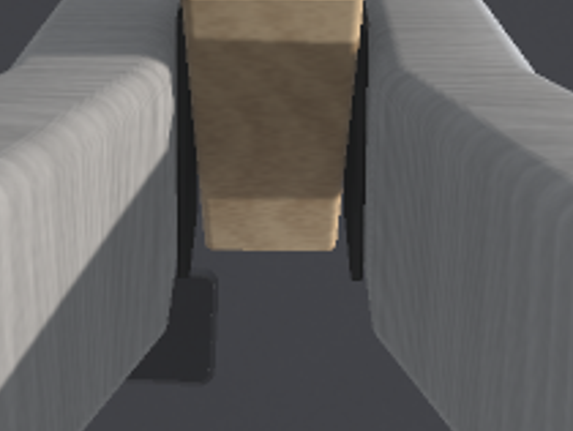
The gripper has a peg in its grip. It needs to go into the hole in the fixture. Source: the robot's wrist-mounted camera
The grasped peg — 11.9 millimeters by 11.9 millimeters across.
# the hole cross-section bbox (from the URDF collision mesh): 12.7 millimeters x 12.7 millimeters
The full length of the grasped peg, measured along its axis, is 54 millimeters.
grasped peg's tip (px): (270, 188)
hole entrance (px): (156, 324)
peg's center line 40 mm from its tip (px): (272, 7)
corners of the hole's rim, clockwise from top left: (104, 268), (214, 273), (208, 381), (97, 375)
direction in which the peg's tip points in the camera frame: [0.02, 0.36, 0.93]
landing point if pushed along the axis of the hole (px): (248, 324)
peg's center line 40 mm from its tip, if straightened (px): (300, 11)
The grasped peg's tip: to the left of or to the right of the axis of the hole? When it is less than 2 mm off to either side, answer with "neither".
right
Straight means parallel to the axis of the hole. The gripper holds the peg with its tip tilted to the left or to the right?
The tip is tilted to the right.
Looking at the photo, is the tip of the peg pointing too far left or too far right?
It's pointing too far right.
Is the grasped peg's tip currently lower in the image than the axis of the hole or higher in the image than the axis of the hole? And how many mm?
0 mm
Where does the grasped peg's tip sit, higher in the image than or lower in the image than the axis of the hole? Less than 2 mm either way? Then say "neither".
neither
